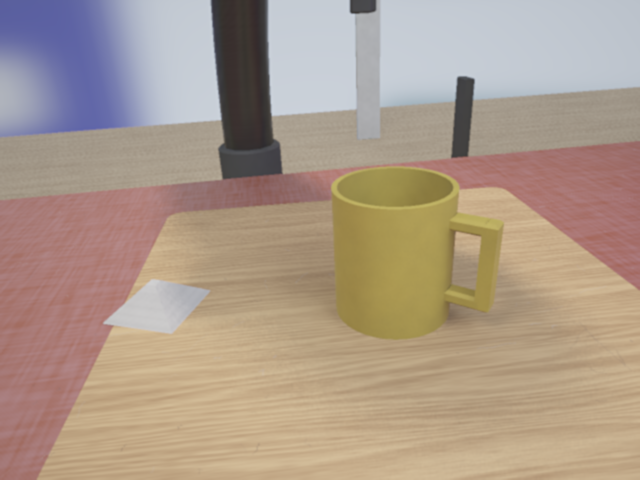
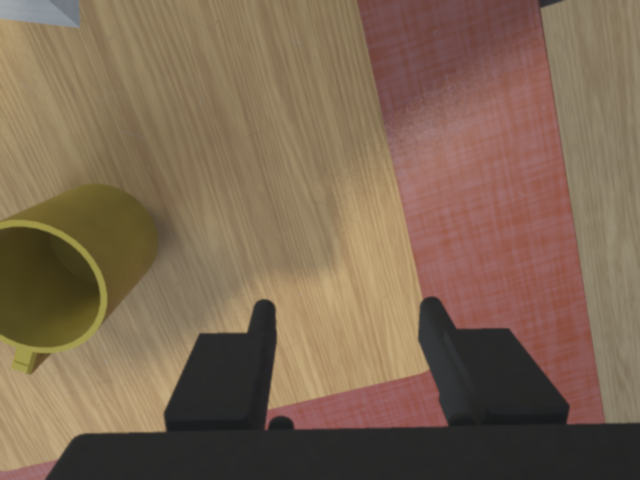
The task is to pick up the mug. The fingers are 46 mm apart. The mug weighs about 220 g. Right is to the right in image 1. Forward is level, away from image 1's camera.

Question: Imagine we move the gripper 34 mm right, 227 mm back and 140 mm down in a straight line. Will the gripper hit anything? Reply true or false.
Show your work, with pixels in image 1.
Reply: Path of the gripper's tip: (363, 13) to (462, 295)
Height above the table: 186 mm to 46 mm
After 187 mm, a finger hits the mug at (409, 167).
Answer: true
